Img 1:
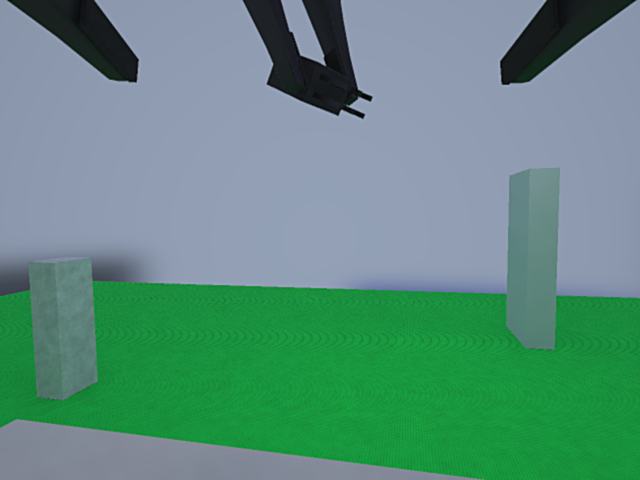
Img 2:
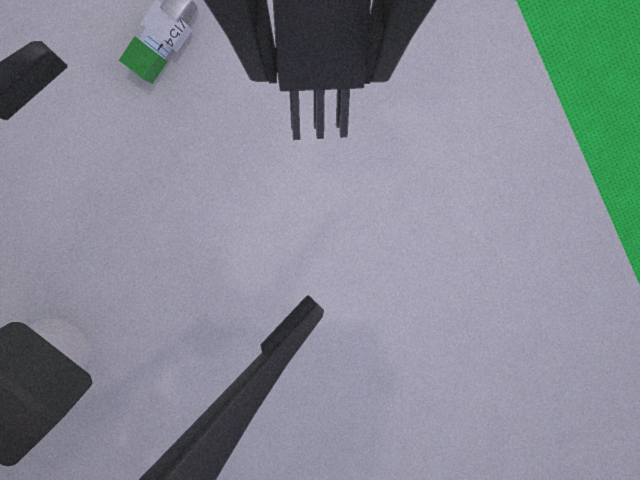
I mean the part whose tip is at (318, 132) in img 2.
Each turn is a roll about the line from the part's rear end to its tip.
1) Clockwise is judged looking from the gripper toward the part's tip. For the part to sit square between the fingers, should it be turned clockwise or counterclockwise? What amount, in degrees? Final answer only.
7° clockwise
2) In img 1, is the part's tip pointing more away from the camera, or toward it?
Toward
